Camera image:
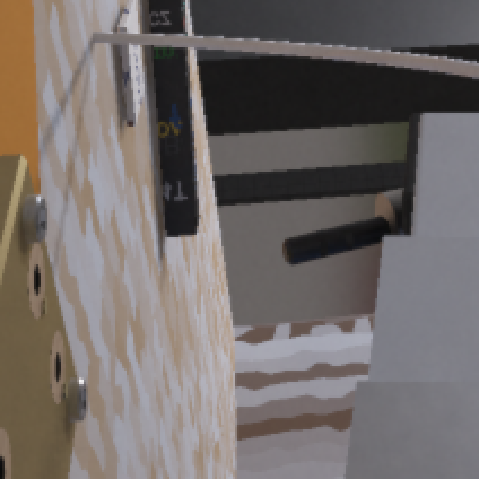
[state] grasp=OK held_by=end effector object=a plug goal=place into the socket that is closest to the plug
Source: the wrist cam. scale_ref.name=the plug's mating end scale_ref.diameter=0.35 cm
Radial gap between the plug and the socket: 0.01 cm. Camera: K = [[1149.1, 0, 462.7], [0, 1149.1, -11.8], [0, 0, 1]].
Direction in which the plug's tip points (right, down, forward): [-0.91, 0.15, -0.40]
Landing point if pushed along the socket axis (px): (41, 274)
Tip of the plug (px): (284, 253)
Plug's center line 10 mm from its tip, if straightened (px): (363, 246)
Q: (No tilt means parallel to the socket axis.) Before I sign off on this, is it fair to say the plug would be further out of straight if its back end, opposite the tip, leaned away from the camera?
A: Yes
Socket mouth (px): (36, 280)
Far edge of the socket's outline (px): (40, 279)
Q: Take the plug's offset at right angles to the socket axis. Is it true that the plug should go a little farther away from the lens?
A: No
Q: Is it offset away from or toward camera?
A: Away
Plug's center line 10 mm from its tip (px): (358, 234)
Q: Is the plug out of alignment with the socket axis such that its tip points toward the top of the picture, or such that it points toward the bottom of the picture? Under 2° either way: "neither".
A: Down
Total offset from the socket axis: 3.1 mm
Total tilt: 16°
